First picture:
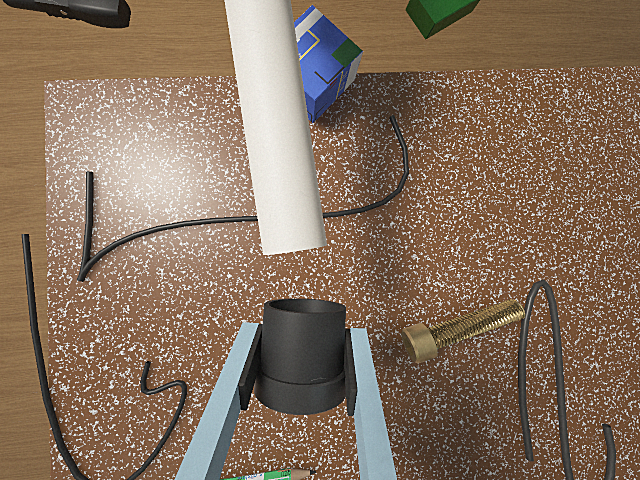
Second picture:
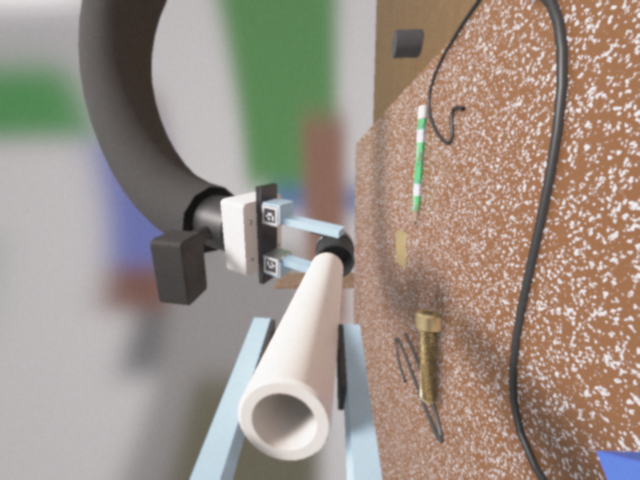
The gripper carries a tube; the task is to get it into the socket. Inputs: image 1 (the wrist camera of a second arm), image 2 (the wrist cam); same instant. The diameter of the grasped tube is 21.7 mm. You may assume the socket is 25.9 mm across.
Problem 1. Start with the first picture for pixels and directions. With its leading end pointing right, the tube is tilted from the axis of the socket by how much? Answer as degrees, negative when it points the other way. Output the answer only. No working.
12
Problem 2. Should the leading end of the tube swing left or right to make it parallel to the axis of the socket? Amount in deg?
Left, 12°
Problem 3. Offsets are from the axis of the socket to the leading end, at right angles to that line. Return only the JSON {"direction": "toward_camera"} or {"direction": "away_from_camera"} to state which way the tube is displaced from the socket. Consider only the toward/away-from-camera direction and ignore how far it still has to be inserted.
{"direction": "toward_camera"}
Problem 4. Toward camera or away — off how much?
6.1 mm toward the camera.
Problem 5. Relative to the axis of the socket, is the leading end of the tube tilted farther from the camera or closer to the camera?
Farther
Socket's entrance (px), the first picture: (305, 304)
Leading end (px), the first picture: (295, 249)
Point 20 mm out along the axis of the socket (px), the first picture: (308, 249)
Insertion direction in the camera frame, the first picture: [-0.05, 1.00, -0.07]
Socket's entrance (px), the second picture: (335, 261)
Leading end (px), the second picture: (327, 268)
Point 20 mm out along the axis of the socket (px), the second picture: (335, 275)
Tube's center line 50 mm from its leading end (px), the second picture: (318, 297)
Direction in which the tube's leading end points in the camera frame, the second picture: [0.11, -0.18, 0.98]
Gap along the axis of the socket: 19.3 mm
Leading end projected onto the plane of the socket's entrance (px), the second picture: (327, 256)
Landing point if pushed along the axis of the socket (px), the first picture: (292, 307)
